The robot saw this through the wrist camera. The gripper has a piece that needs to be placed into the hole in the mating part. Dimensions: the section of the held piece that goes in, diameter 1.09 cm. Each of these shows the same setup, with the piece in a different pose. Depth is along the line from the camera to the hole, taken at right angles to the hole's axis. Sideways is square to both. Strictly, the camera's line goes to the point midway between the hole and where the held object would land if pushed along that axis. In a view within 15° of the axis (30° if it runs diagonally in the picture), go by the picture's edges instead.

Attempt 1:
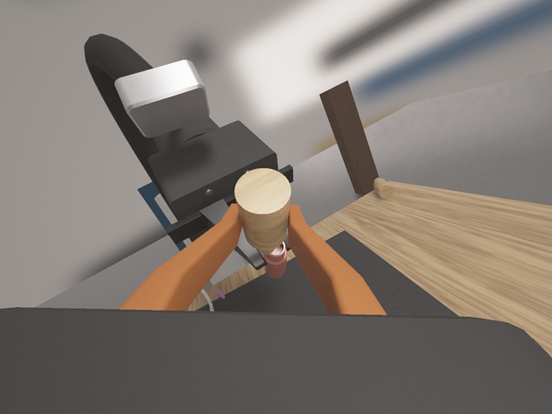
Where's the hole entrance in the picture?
x=275, y=246

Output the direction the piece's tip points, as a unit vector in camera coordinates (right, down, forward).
[-0.01, 0.53, 0.85]

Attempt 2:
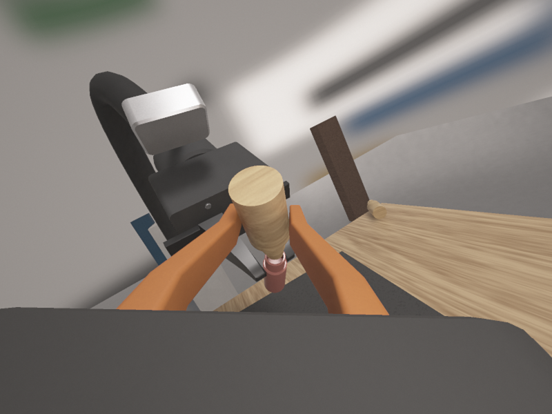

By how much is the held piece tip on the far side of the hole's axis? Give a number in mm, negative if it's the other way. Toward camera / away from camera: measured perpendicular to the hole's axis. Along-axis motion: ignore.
0.1

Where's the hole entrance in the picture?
x=275, y=255

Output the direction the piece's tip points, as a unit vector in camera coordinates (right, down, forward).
[0.13, 0.62, 0.78]

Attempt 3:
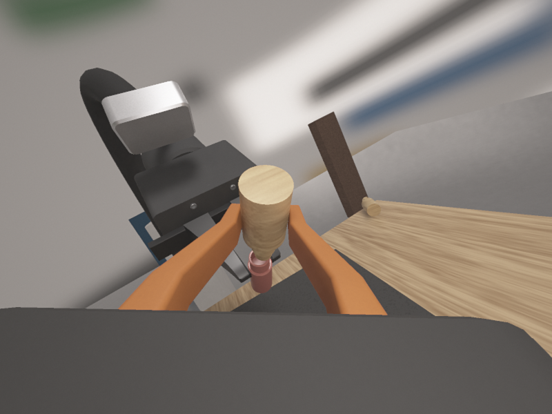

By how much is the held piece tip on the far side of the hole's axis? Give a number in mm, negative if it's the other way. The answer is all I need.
0.6

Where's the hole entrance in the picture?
x=259, y=256

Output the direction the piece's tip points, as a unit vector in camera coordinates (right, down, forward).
[-0.06, 0.63, 0.77]

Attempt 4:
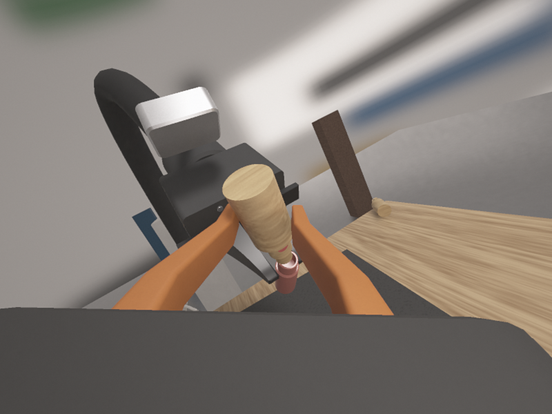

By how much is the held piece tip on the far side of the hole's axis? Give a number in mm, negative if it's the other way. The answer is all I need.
-3.5

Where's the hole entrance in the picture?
x=287, y=259

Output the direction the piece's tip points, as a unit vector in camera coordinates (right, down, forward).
[0.28, 0.68, 0.68]

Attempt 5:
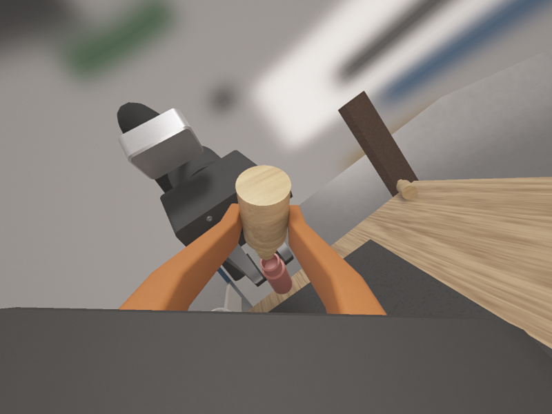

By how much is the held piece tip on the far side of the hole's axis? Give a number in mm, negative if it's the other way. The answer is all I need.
1.3

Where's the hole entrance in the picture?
x=269, y=261

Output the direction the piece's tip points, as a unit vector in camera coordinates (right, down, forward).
[-0.01, 0.62, 0.78]

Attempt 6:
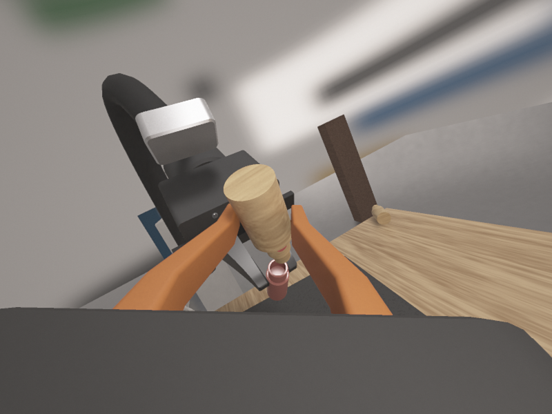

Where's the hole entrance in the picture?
x=277, y=267

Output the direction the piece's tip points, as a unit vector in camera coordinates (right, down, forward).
[0.25, 0.67, 0.70]
